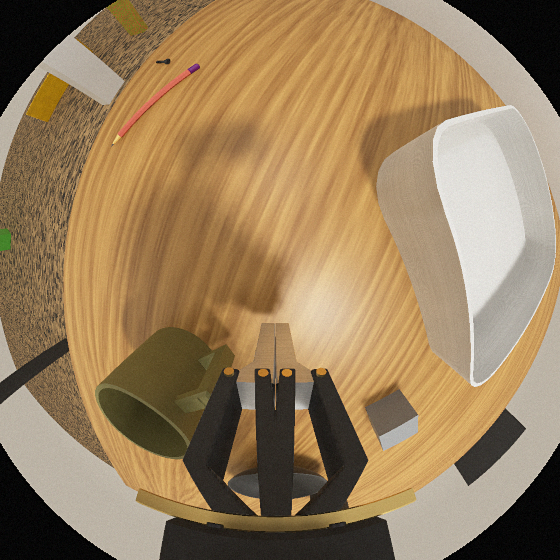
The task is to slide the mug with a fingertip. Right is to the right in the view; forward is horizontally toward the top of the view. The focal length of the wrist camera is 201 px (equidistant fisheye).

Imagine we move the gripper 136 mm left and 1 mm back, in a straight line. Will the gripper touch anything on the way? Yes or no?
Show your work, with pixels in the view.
Path of the gripper's tip: [275, 337] to [112, 326]
Height above the table: 36 mm to 36 mm
After 13 mm, a finger hits the mug at [210, 394].
Answer: Yes
